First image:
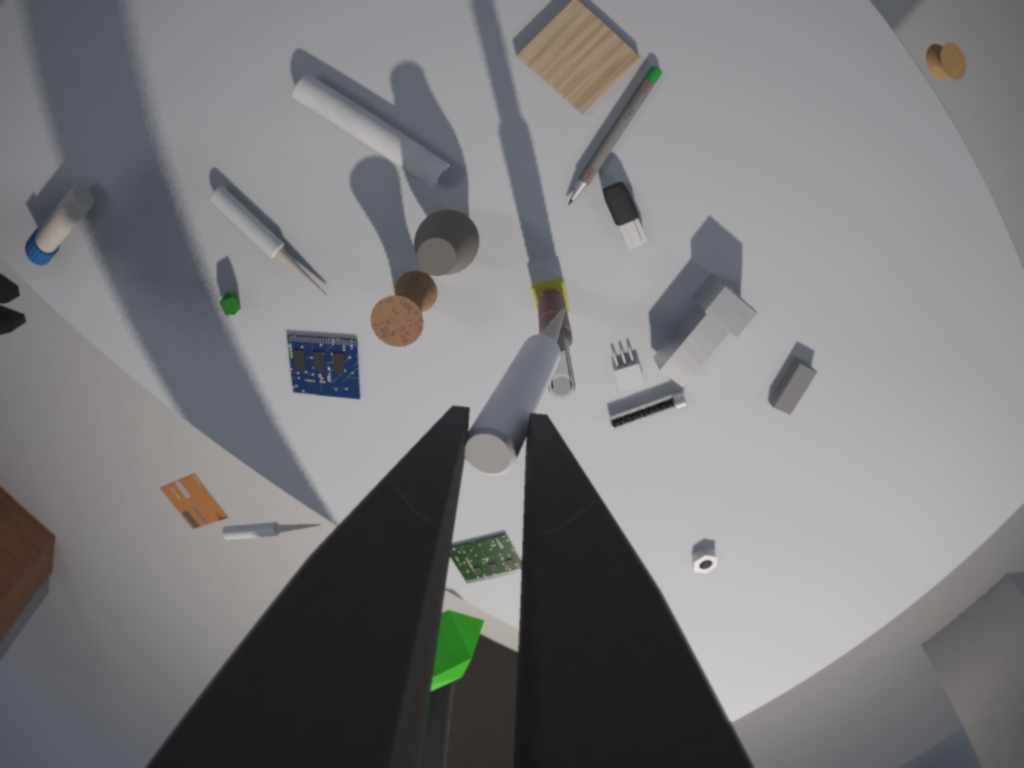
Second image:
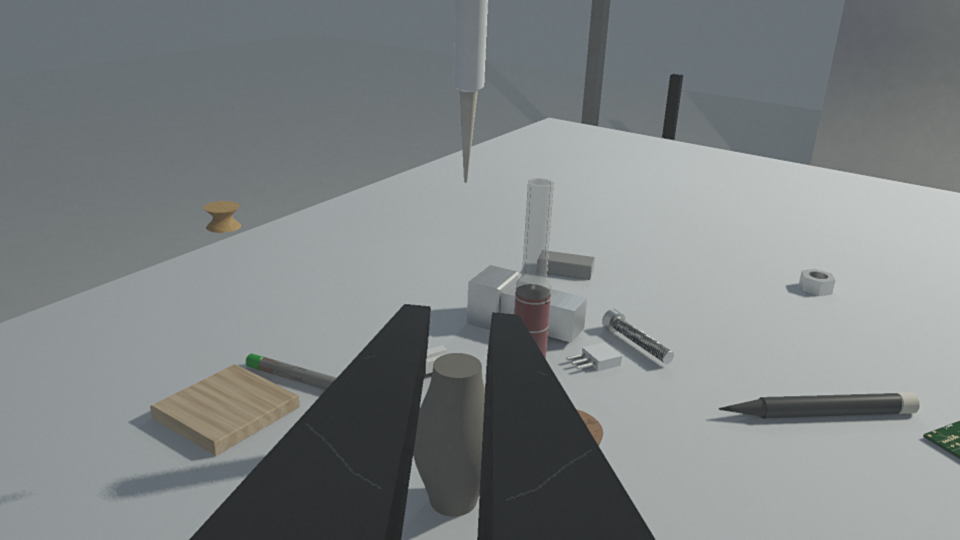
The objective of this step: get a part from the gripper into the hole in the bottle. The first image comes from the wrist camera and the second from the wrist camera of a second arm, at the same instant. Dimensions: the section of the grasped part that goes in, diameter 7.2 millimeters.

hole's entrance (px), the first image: (561, 386)
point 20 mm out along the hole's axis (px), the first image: (564, 411)
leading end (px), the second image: (465, 181)
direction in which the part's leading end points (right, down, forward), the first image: [0.24, -0.42, 0.88]
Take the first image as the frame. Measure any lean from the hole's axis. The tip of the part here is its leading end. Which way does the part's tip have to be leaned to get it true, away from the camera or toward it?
Toward
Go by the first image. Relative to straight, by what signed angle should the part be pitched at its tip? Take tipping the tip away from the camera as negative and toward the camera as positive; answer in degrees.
+3.5°
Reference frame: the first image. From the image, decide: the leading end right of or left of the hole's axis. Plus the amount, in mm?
4.8 mm right
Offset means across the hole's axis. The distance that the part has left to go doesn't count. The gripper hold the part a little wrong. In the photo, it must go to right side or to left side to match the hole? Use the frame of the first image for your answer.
Left side
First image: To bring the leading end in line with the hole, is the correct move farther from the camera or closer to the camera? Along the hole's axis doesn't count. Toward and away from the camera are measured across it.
farther
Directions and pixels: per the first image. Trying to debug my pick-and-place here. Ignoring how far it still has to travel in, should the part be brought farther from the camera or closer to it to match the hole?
Farther
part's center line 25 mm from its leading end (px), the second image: (467, 127)
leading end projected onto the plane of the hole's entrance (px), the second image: (465, 182)
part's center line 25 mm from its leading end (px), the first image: (551, 332)
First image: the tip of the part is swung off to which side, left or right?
right
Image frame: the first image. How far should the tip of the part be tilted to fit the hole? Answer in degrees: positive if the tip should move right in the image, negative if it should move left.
-11.9°
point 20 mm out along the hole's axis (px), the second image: (544, 135)
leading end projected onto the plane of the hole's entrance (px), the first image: (563, 309)
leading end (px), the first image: (563, 310)
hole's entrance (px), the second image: (540, 182)
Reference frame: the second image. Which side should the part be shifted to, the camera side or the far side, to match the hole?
The far side, 5.6 mm.
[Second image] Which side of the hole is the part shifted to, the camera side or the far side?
The camera side, 5.6 mm.
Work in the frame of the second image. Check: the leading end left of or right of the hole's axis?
left
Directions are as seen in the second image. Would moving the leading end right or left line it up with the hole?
right
